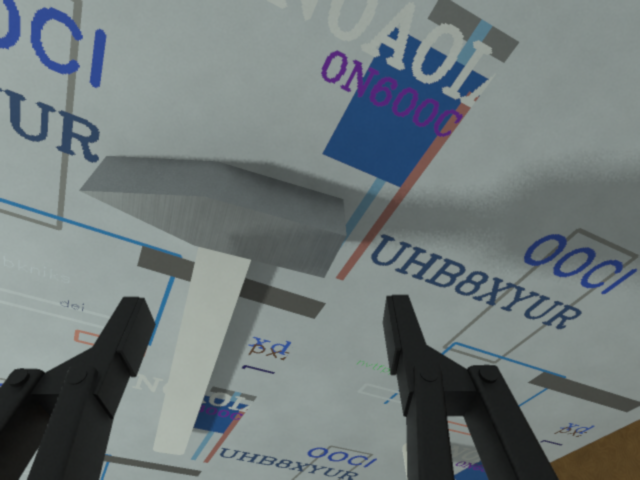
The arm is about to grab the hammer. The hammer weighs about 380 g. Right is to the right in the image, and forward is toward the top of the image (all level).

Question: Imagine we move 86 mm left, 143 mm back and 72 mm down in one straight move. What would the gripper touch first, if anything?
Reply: The table
